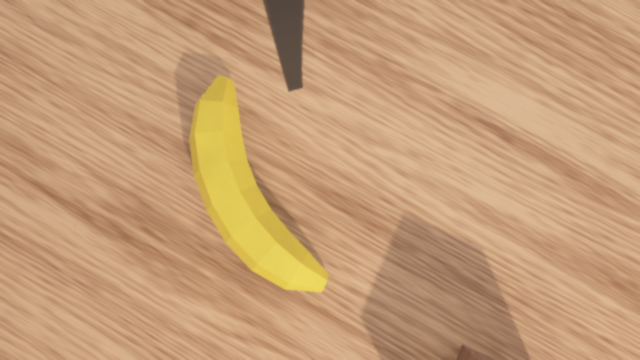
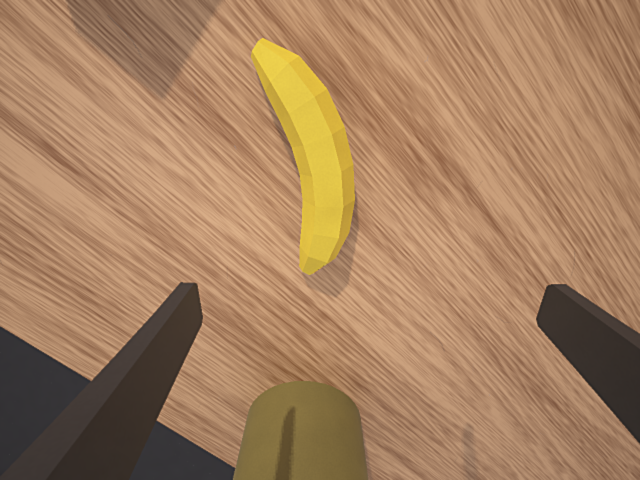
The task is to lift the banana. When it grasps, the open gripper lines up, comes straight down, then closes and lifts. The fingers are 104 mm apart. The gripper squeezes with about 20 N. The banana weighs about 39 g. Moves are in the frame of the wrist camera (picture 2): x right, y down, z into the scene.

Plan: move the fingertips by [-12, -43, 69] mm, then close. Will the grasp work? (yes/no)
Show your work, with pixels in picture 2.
Open fingertips: [226, 192] and [428, 193]
Their height above the table: 7 mm
Way in: clear.
The fingers overlap it by 16 mm from their tips.
Width at the pads: 26 mm
Once gripped, the pads press on it head-on.
Weight: about 39 g
Center of mass: [316, 170], 15 mm horizontally from the middle of where it's gripped
The pads can hold that.
Answer: yes

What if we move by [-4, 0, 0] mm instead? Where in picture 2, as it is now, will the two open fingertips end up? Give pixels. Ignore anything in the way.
[187, 300] and [528, 302]

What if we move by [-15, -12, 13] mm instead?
[170, 259] and [472, 260]

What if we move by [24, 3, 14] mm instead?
[285, 302] and [583, 303]

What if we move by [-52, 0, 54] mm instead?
[130, 279] and [352, 280]
